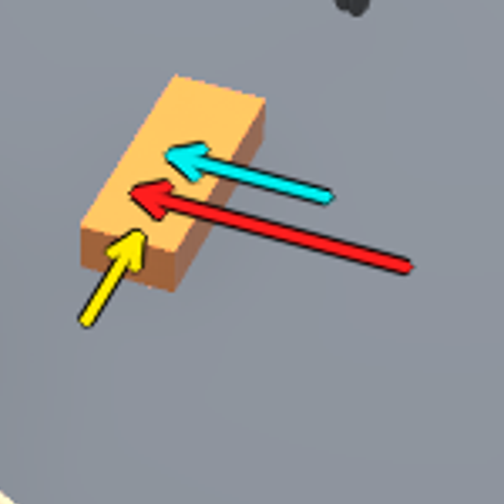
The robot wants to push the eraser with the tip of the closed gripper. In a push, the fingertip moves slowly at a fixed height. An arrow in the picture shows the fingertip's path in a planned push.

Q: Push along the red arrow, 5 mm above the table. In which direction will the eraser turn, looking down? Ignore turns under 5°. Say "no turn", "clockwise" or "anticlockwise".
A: clockwise
